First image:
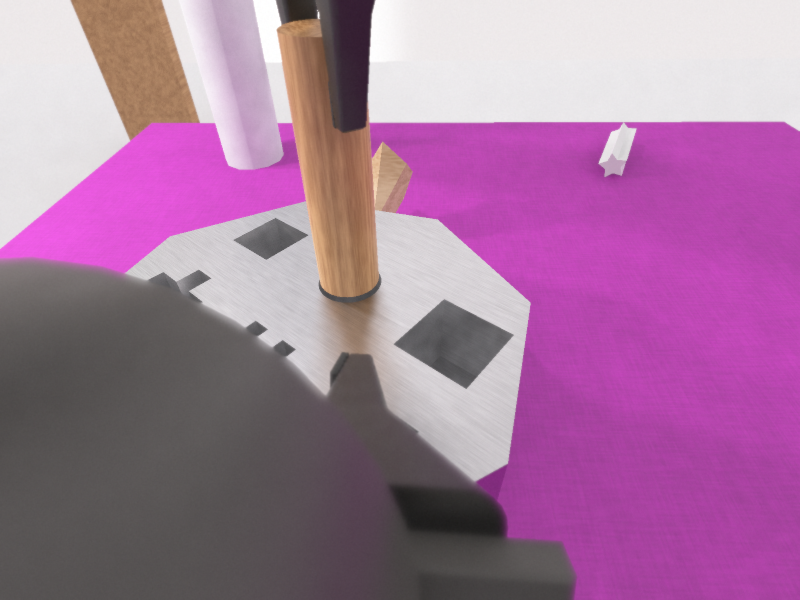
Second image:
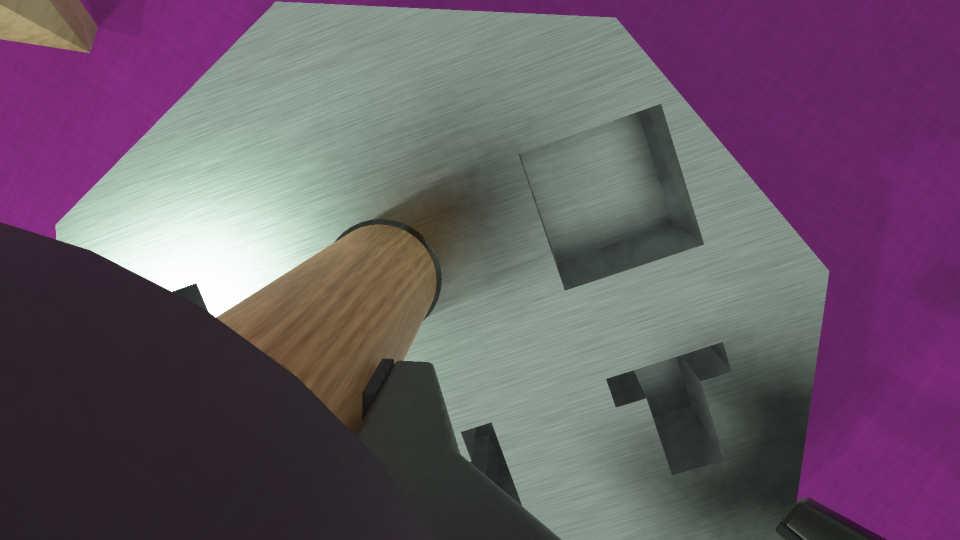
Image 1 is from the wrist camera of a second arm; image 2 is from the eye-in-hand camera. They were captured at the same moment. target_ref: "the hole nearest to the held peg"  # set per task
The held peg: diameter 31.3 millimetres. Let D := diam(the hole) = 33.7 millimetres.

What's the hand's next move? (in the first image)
It's lined up and straight, so slide it straight in.
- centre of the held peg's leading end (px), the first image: (349, 277)
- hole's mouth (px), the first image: (350, 281)
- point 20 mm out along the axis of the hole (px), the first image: (346, 251)
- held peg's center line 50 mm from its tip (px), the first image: (339, 192)
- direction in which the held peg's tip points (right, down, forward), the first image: [0.02, 0.74, 0.67]
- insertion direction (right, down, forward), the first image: [0.02, 0.74, 0.67]
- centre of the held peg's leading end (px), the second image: (380, 280)
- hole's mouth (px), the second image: (382, 278)
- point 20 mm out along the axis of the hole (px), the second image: (368, 293)
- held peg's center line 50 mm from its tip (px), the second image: (339, 326)
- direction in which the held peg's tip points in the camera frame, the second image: [0.05, -0.19, 0.98]
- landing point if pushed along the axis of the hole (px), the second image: (382, 278)
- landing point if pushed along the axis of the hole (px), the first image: (350, 281)
